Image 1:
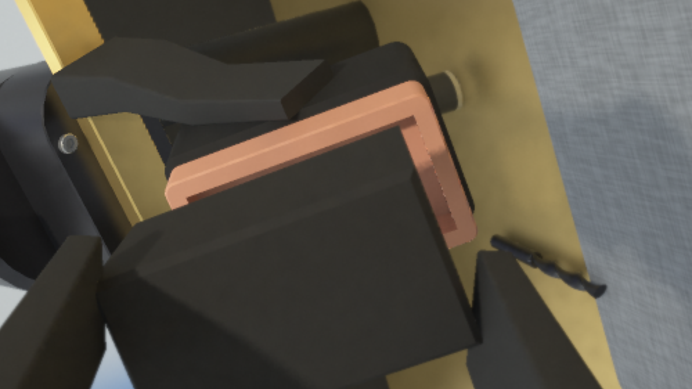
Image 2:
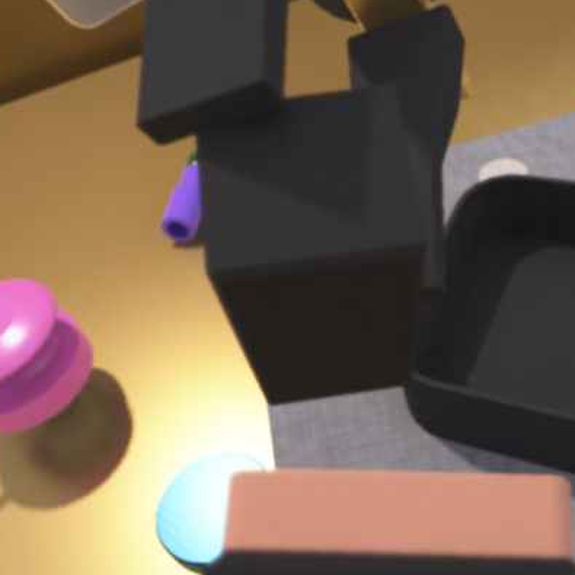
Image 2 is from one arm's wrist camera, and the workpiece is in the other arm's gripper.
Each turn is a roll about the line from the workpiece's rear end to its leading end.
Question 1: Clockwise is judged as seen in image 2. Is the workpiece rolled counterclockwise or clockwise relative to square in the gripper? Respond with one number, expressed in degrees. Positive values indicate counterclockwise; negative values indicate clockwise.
-23.8

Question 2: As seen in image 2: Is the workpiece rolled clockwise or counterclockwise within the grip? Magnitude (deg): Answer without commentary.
Clockwise, 23.8°

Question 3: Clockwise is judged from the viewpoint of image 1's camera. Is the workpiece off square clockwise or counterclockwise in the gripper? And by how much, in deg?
Counterclockwise, 23.8°

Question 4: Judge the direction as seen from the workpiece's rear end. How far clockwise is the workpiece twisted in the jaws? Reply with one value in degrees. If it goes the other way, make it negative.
-23.8
